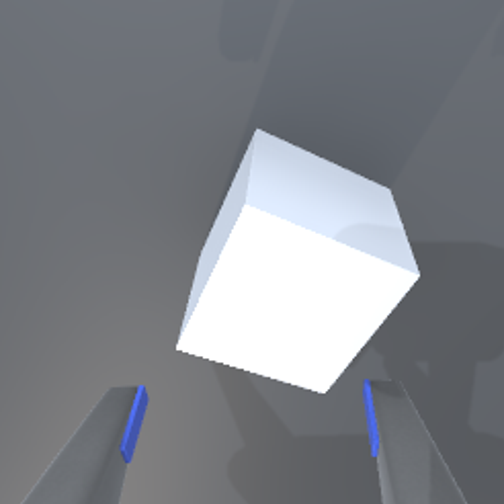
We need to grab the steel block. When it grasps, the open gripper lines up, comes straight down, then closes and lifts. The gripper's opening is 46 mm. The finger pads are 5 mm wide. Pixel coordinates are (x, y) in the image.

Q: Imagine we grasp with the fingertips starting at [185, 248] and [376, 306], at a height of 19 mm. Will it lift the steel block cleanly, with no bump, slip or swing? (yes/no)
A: yes
